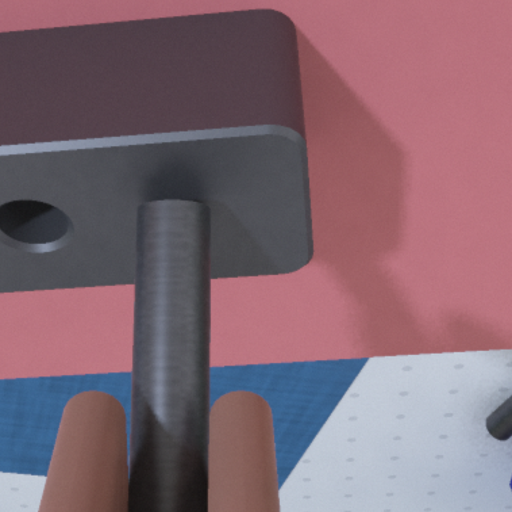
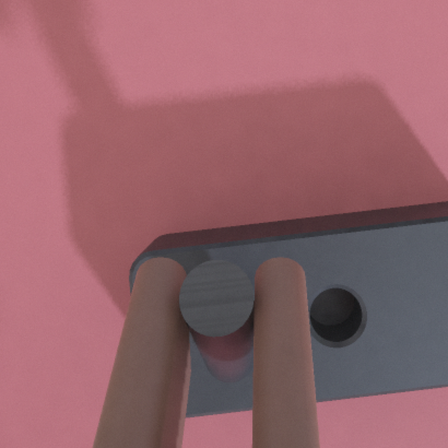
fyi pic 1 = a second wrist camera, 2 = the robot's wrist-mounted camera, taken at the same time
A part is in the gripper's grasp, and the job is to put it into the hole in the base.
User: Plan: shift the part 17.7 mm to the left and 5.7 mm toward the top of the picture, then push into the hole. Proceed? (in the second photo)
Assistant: Not yet. That move goes the wrong way. Tilt the part's tail end 24.5 deg toward the bottom of the picture, pivoting on its tip. Shift the part 17.7 mm to the right and 5.7 mm toward the top of the picture. Then guide it straight in.
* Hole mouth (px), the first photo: (31, 227)
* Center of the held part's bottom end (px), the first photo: (173, 209)
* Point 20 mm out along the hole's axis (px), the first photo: (5, 374)
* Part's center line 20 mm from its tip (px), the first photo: (170, 387)
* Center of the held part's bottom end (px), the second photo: (230, 354)
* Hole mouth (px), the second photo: (336, 316)
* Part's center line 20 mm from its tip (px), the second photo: (225, 332)
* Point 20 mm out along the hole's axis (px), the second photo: (350, 351)
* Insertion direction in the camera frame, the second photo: [0.00, 0.10, 1.00]
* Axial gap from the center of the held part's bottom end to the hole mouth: 1.9 mm
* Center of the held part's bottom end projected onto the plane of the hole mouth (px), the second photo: (230, 351)
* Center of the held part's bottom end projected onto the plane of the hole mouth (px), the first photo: (174, 196)
